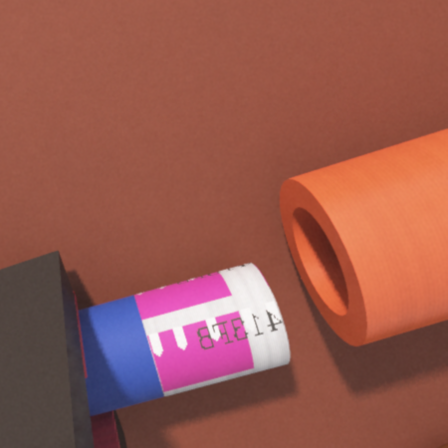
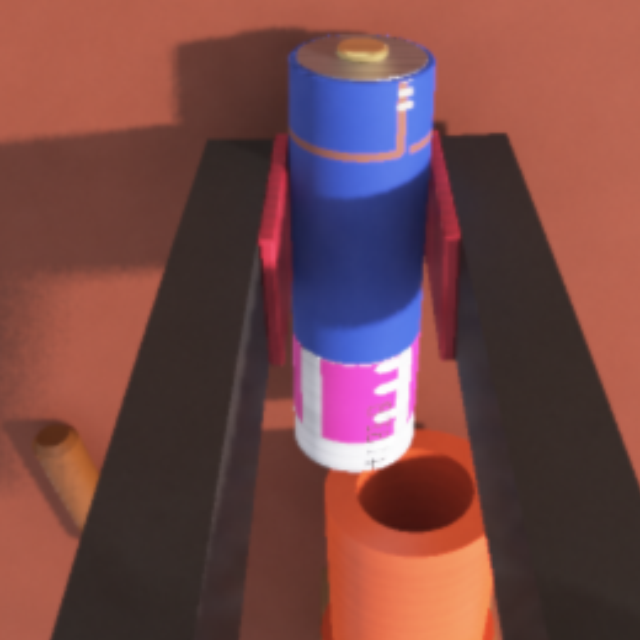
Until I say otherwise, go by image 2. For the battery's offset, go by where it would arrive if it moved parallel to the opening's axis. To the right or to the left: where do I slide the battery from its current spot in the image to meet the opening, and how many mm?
To the right, 9.9 mm
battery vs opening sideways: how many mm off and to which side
9.9 mm, left
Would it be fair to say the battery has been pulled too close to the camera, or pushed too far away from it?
pushed
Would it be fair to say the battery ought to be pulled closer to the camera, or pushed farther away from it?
pulled
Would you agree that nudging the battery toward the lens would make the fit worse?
No
